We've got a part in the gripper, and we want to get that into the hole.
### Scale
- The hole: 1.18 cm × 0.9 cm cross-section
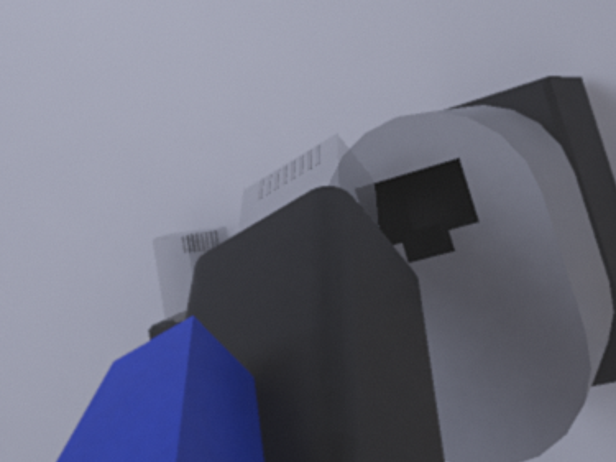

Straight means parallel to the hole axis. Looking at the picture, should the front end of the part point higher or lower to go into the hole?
lower

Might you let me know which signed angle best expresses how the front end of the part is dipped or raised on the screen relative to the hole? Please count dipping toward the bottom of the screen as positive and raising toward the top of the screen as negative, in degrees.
-31.9°

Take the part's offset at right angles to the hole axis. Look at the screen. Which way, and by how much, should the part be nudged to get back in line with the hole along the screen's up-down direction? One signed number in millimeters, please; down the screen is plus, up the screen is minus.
+5.6 mm

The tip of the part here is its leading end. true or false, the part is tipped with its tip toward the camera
false

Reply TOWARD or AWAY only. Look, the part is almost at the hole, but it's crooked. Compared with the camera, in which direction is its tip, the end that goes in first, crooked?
AWAY

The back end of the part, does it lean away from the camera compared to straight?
No

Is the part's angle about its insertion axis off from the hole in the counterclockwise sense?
Yes.

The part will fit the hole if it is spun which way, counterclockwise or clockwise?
clockwise

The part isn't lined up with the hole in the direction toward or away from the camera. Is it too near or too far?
Too far

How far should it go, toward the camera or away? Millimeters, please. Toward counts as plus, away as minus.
+8.4 mm

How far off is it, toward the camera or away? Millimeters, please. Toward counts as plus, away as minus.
-8.4 mm
